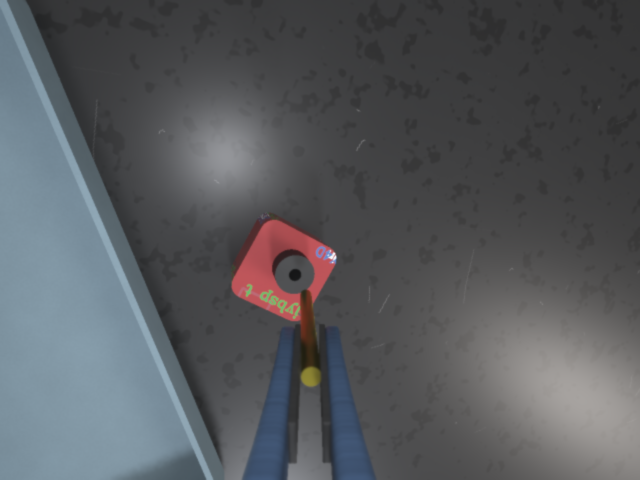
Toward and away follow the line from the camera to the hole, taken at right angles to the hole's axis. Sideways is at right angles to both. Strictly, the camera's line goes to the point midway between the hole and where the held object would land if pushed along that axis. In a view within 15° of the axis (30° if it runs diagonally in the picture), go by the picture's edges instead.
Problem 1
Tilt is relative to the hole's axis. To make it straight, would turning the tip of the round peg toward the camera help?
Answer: Yes

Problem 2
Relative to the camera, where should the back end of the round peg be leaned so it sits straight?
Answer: Away from the camera

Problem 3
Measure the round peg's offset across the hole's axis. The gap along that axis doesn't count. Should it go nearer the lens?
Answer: Yes

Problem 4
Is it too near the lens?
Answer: No

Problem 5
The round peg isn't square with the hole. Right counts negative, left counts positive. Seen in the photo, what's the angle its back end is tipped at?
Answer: 6°
